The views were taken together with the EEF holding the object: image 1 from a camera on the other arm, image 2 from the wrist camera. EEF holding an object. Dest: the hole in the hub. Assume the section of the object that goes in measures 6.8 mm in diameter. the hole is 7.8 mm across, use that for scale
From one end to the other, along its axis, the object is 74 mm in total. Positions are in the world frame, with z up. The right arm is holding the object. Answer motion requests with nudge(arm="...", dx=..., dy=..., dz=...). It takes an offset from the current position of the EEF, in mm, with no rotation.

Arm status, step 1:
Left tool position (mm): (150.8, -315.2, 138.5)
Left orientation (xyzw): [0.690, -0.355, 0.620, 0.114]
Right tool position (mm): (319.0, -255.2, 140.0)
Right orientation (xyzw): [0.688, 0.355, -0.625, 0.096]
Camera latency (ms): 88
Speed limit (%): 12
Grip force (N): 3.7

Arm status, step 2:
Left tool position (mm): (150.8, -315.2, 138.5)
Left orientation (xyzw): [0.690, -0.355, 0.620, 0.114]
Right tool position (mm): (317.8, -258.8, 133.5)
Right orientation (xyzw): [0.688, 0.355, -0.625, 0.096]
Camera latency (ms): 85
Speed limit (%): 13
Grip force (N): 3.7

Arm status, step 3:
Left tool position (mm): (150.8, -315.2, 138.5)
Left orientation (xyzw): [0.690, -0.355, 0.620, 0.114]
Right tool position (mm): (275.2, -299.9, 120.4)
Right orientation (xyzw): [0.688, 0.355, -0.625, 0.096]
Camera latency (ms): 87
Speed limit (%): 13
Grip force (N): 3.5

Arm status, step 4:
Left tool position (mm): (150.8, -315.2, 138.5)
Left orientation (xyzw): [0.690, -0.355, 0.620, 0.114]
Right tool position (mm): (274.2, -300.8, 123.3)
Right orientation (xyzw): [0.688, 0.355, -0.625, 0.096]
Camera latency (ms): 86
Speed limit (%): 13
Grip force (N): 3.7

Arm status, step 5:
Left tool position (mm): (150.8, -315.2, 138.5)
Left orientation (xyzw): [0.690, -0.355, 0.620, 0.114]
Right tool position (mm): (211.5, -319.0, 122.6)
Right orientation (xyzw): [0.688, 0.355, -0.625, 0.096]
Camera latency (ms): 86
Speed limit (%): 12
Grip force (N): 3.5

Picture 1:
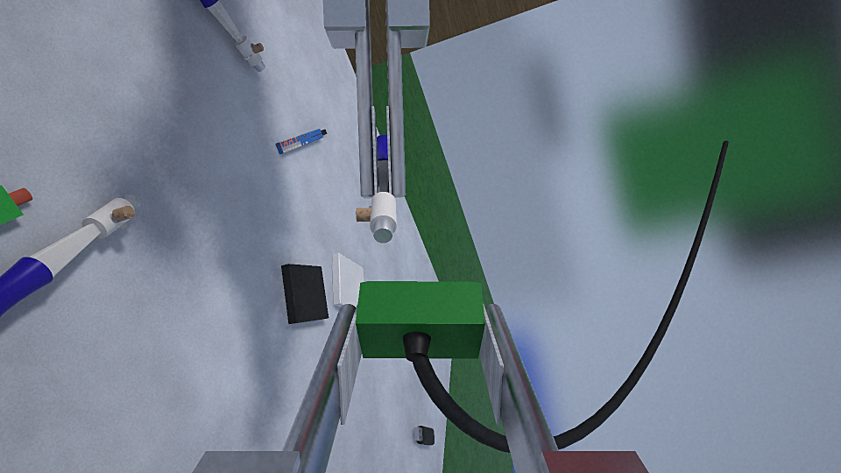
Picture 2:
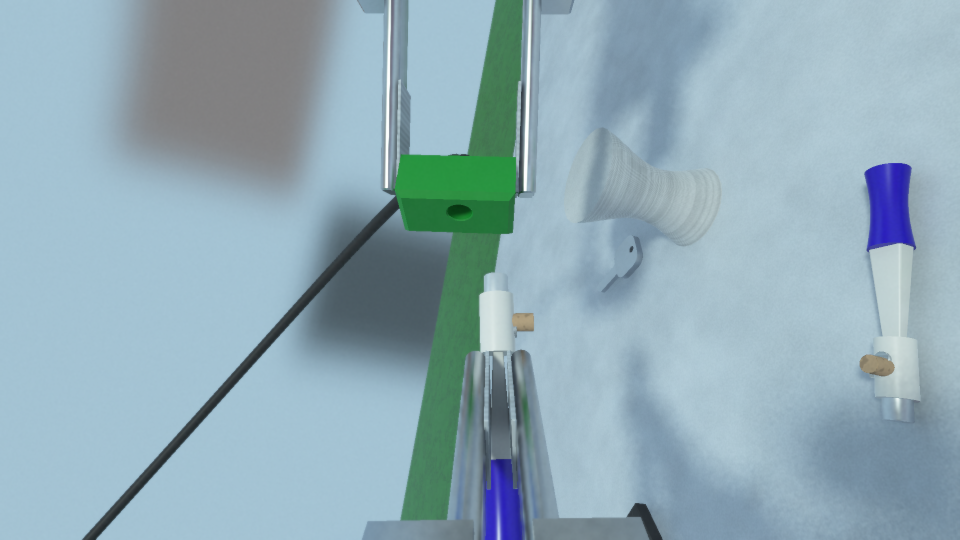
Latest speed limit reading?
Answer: 12%
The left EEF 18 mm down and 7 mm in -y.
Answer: nudge(arm="left", dx=0.0, dy=-7.0, dz=-18.0)
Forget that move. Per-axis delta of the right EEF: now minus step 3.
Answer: (-63.7, -19.1, 2.2)
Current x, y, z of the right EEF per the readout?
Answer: (211.5, -319.0, 122.6)
